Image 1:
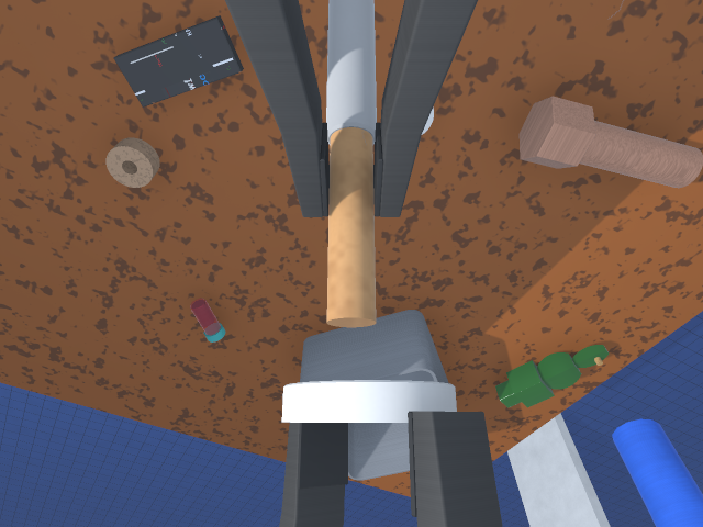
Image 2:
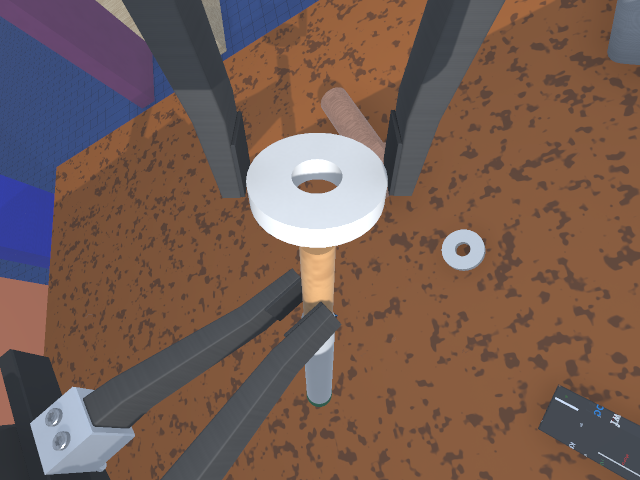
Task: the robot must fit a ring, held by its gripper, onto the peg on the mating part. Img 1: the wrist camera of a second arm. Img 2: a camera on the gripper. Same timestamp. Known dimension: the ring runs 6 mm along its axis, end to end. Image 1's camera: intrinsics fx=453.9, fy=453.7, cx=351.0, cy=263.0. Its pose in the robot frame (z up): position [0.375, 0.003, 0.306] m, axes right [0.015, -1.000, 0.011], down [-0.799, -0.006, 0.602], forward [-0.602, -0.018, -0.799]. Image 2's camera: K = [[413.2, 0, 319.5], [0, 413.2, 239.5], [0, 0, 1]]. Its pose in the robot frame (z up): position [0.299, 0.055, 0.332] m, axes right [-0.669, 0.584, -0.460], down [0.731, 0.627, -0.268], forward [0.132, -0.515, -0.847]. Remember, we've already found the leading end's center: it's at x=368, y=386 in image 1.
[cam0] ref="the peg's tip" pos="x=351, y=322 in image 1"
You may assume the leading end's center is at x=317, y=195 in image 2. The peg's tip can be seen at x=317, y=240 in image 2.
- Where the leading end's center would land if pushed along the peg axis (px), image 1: x=368, y=325
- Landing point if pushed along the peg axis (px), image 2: x=317, y=227
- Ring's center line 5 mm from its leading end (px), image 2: x=317, y=180
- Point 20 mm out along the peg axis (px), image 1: x=351, y=433
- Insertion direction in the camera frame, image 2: [0.00, 0.63, 0.77]
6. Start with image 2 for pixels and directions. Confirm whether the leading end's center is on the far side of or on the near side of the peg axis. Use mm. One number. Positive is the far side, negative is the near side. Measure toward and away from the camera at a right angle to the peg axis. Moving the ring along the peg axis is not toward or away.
4.1
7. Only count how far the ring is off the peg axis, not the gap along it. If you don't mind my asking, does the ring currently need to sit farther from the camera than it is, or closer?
closer
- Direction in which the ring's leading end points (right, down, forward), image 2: [0.00, 0.63, 0.77]
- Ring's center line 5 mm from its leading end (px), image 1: x=369, y=414
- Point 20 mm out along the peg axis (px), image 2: x=316, y=181
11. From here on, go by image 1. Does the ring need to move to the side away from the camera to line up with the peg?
No
